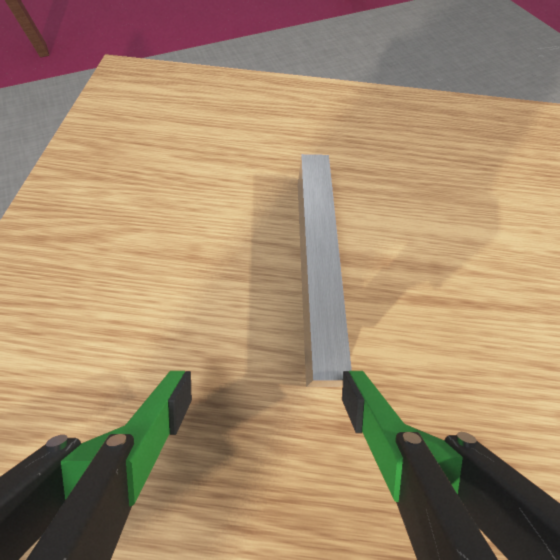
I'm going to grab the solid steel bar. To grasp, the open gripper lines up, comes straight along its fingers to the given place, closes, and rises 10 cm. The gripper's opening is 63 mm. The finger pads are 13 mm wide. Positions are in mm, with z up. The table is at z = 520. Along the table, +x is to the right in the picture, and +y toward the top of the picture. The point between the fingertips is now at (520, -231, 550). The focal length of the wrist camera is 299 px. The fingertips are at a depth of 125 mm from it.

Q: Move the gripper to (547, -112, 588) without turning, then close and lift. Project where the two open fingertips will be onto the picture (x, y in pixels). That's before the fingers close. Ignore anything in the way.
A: (262, 113) and (393, 117)

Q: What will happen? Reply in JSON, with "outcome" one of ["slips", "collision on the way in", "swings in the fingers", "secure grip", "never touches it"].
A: {"outcome": "never touches it"}

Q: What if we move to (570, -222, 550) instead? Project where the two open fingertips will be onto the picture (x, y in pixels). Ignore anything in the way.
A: (310, 364) and (452, 364)

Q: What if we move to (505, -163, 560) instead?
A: (173, 235) and (303, 237)

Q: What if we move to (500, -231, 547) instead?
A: (145, 386) and (294, 385)

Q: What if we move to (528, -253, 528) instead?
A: (214, 442) and (351, 441)

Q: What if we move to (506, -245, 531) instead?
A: (164, 422) and (304, 421)
